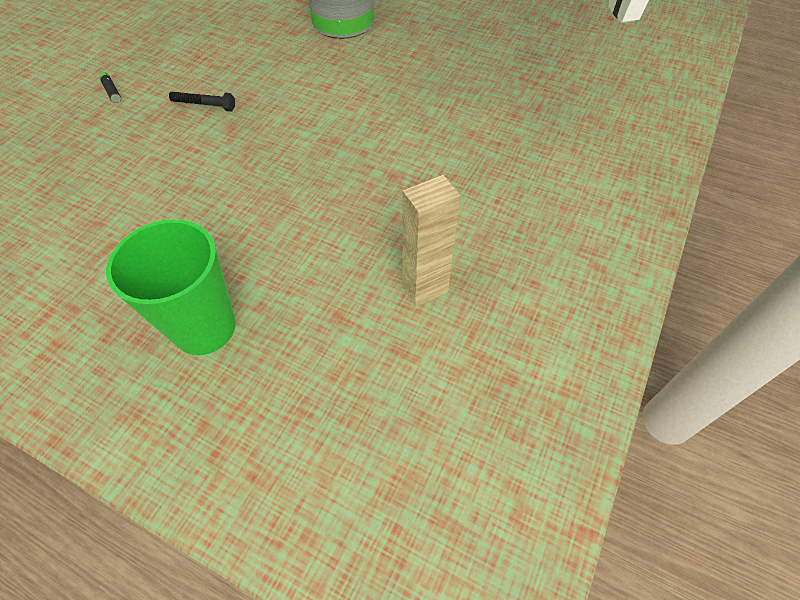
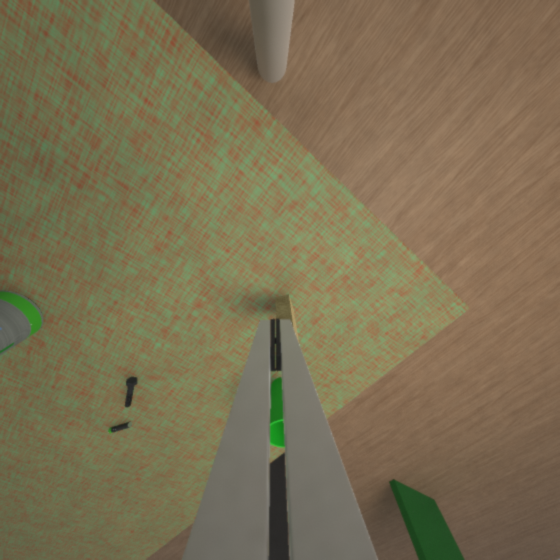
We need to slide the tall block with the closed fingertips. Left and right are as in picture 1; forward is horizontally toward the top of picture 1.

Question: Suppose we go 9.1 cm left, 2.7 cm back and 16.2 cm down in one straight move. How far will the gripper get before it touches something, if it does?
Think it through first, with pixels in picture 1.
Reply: Path of the gripper's tip: (622, 15) to (431, 252)
Height above the table: 19.7 cm to 3.5 cm
After 15.6 cm, a finger hits the tall block at (458, 193).
Answer: About 15.6 cm
